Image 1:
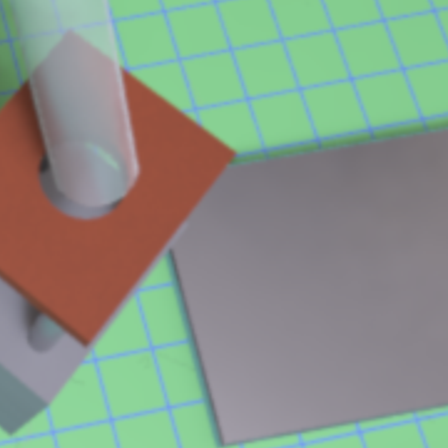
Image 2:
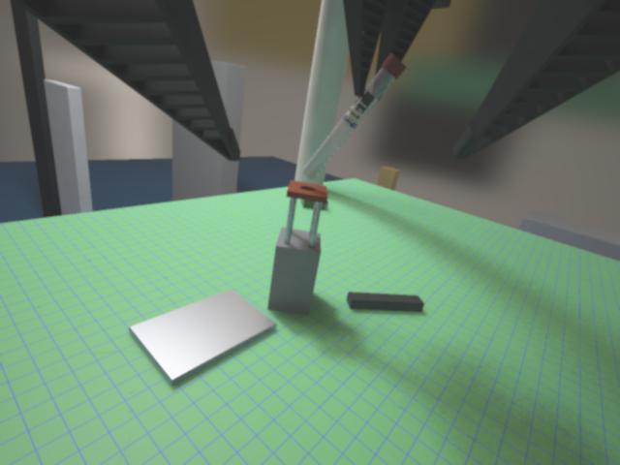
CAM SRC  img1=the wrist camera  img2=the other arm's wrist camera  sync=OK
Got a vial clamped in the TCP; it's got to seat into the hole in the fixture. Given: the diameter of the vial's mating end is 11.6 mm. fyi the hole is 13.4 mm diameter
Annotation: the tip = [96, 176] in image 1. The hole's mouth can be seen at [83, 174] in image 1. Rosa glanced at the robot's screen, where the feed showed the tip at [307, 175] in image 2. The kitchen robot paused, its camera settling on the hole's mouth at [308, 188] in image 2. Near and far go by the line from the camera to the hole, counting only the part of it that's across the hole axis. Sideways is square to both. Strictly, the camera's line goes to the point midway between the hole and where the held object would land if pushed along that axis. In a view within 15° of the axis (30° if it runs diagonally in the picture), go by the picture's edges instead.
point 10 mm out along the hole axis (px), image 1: [95, 154]
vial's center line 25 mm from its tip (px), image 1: [69, 49]
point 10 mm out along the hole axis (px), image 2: [309, 176]
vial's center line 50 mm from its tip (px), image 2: [348, 123]
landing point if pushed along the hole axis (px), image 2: [305, 187]
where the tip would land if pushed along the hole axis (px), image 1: [84, 195]

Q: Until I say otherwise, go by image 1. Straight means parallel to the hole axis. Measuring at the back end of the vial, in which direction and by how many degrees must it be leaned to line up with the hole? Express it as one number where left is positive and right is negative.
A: -27°

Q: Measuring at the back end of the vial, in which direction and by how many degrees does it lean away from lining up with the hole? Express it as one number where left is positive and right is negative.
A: +27°

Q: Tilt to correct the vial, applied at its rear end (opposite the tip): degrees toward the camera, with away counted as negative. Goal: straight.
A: 13°

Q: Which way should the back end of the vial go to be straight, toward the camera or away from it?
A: Toward the camera, by 13°.

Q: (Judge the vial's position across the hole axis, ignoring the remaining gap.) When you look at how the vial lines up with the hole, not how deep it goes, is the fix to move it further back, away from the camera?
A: Yes

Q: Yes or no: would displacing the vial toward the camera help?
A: No

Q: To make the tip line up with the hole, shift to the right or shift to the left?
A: left

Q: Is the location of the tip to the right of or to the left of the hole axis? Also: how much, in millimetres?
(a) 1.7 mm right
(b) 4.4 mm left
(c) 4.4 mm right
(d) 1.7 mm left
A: a

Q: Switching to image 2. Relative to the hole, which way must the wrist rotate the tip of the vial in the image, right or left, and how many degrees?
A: Right, 28 degrees

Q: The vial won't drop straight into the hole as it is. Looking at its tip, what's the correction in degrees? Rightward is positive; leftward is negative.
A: +28°

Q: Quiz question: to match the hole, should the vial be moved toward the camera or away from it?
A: Toward it

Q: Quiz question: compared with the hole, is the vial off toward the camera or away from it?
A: Away from it
